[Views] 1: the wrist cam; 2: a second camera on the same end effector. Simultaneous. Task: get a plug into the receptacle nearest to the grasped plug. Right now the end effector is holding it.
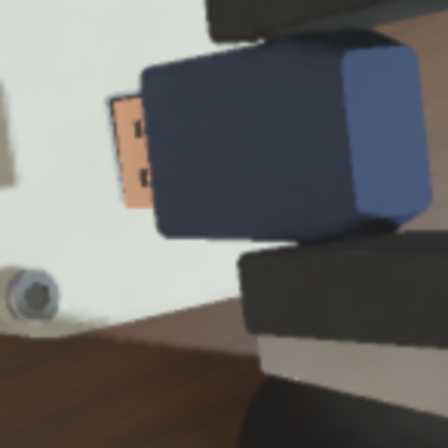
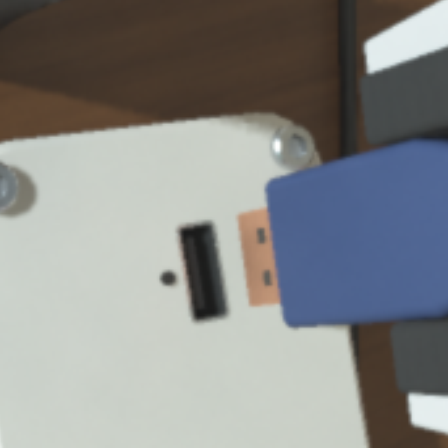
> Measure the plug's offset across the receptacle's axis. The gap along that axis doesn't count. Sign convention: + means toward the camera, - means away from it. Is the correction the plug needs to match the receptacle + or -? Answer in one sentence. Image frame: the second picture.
The correction is +.
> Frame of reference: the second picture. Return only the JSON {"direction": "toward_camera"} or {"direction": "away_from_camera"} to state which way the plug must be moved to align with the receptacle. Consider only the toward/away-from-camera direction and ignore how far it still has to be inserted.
{"direction": "toward_camera"}
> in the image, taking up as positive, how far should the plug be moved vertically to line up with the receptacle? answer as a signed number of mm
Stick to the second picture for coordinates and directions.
-1 mm
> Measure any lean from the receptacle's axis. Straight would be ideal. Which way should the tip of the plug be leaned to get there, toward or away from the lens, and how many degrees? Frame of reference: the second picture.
Away from the lens, 2°
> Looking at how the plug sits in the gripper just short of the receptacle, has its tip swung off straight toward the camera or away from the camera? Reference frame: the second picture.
Its tip has swung 2° toward the camera.
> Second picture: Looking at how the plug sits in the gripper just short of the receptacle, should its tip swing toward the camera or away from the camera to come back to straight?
Its tip should swing 2° away from the camera.
